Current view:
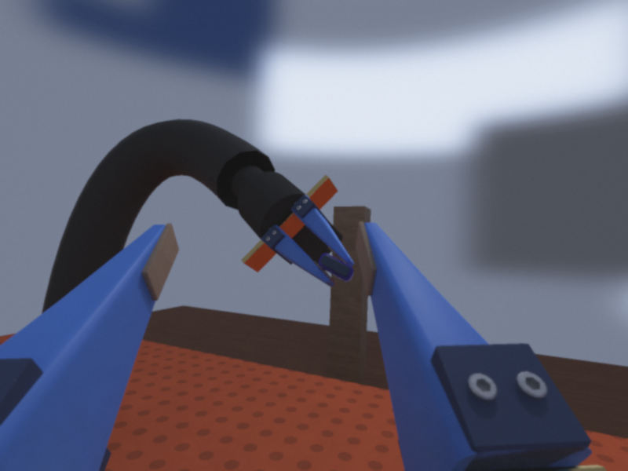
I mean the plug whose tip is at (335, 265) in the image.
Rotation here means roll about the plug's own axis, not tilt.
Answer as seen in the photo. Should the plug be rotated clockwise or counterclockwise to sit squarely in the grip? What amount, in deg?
Clockwise, 15 degrees
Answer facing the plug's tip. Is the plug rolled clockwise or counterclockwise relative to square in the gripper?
Counterclockwise
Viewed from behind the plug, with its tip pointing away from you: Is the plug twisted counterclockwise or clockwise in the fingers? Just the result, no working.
Clockwise
